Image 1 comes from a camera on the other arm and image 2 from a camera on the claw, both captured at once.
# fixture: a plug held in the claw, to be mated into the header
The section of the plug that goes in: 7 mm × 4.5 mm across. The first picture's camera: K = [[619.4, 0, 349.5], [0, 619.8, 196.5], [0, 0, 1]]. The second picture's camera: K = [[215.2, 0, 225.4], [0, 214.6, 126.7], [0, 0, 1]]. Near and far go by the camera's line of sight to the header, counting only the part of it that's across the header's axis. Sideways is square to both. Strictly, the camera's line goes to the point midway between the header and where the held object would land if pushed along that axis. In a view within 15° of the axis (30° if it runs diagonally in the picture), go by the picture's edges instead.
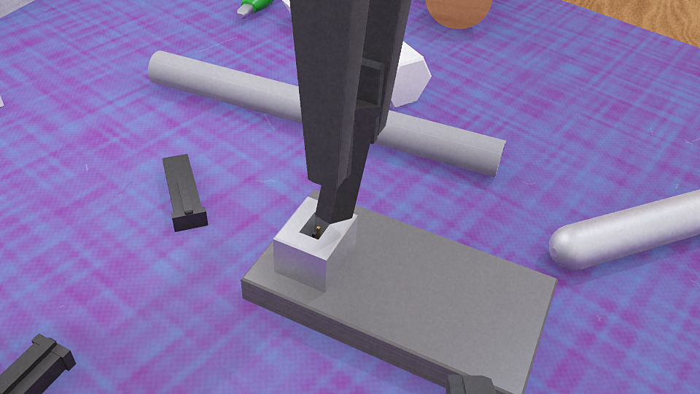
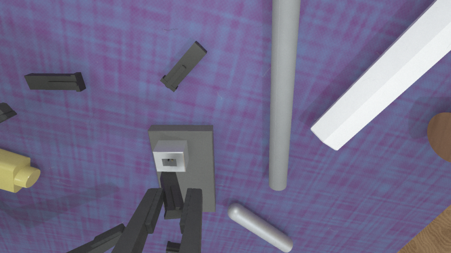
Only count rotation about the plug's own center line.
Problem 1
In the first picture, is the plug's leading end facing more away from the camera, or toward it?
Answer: Away
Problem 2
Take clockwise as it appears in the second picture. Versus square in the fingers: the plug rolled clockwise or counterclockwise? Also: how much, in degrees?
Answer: 19.3 degrees clockwise
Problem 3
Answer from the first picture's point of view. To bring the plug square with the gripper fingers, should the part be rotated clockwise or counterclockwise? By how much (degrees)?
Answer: 19.3 degrees counterclockwise
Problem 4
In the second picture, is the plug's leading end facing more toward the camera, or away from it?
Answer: Away
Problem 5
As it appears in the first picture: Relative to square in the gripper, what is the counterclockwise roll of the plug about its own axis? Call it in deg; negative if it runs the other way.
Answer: -19.3
